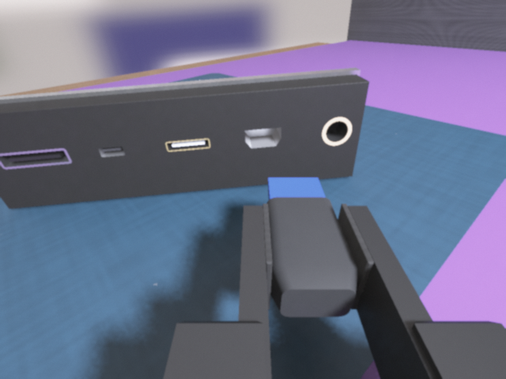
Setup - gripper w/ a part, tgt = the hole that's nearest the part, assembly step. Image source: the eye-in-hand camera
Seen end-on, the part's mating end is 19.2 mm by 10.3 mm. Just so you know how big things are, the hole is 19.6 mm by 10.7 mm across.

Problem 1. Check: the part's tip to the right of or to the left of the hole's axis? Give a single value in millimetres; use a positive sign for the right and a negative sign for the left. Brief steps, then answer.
Tip at (291, 188), hole at (263, 138)
Gap along the axis ≈ 49.1 mm
Pushed straight in, it lands at (274, 137)
Its miss has a component of 10.4 px to the right
Scale that way ≈ 1.83 px/mm
Offset = 10.4 / 1.83 = 5.7 mm
Answer: 5.7
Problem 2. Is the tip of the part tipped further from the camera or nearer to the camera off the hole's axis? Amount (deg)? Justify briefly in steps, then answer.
Tip at (291, 188)
50 mm back along its center line: (316, 302)
If it were straight, that would be at (332, 302)
The difference has a component of 3.8 px nearer to the camera
At about 2.25 px/mm, that's 3.8 / 2.25 = 1.7 mm
Its tail end leans asin(1.7 / 50) = 2° that way, so its tip points further from the camera
Answer: 2° further
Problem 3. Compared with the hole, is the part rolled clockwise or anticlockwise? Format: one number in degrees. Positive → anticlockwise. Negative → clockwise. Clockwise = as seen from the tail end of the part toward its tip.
-3
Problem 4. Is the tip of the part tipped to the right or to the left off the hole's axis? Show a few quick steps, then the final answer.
Tip at (291, 188)
50 mm back along its center line: (316, 302)
If it were straight, that would be at (332, 302)
The difference has a component of 15.2 px to the left
At about 4.11 px/mm, that's 15.2 / 4.11 = 3.7 mm
Its tail end leans asin(3.7 / 50) = 4° that way, so its tip points to the right
Answer: Right
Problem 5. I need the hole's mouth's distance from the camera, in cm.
14.9 cm
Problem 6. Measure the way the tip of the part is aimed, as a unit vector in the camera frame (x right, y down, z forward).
[0.00, -0.56, 0.83]
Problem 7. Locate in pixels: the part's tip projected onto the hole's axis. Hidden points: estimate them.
(277, 189)
